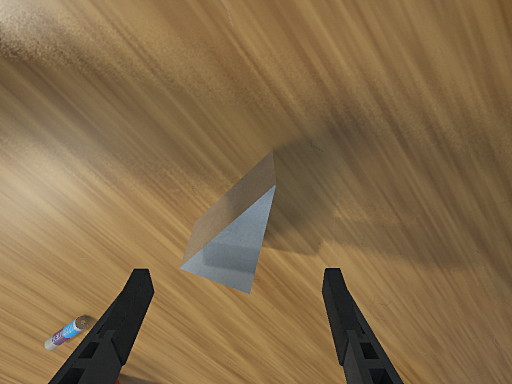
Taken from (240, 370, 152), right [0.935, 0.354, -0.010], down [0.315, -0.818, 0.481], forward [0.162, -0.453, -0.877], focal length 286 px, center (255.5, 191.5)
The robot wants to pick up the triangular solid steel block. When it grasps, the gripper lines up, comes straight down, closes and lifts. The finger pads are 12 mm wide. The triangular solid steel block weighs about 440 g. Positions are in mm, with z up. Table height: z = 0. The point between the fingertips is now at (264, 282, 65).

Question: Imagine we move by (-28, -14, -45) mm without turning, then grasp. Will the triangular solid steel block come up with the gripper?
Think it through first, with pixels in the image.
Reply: Open fingertips: (124, 225) and (251, 224)
Their height above the table: 20 mm
Way in: a finger hits the triangular solid steel block at (252, 260).
Answer: No.

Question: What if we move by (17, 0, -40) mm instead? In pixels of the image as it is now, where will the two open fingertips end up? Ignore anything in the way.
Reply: (206, 234) and (336, 233)

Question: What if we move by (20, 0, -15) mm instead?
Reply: (202, 268) and (353, 268)

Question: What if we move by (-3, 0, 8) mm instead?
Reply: (138, 293) and (320, 293)
